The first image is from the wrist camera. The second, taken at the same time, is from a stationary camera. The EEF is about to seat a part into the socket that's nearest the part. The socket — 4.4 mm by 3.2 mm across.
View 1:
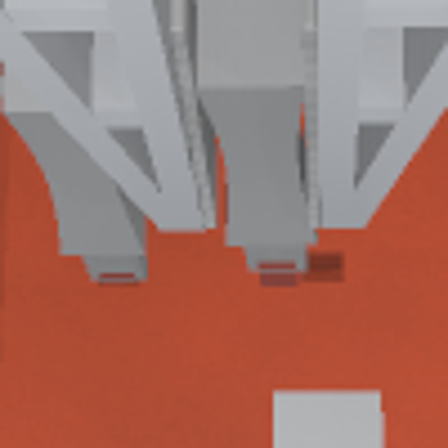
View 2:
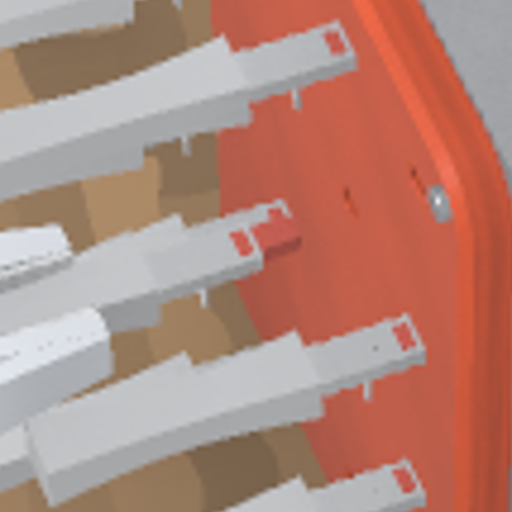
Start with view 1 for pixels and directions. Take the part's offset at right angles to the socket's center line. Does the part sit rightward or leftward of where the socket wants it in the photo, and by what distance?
Leftward, 4.7 mm

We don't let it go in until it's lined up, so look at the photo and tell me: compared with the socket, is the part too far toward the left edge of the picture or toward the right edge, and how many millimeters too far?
Toward the left edge, 4.7 mm

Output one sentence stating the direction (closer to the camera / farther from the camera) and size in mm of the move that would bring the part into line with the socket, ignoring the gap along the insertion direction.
Move it 4.1 mm farther from the camera.

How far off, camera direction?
4.1 mm too close to the camera.

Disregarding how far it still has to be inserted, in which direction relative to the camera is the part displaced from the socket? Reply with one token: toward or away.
toward
